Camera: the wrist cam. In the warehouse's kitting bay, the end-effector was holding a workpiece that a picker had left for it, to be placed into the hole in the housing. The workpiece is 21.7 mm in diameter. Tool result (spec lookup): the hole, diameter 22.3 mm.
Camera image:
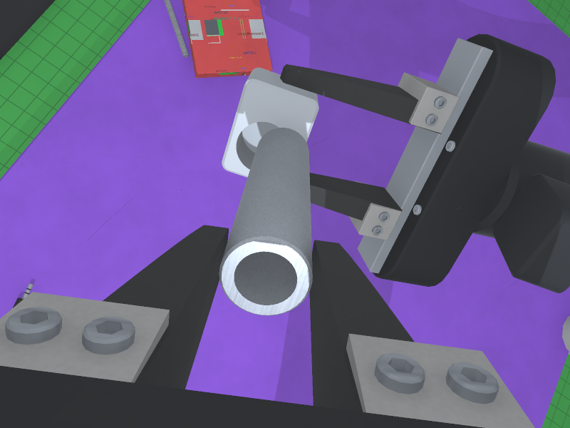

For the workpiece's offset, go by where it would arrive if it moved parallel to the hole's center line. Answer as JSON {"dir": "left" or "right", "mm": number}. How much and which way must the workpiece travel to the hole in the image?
{"dir": "left", "mm": 8.4}
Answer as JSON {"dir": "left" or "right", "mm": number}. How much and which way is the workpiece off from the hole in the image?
{"dir": "right", "mm": 8.4}
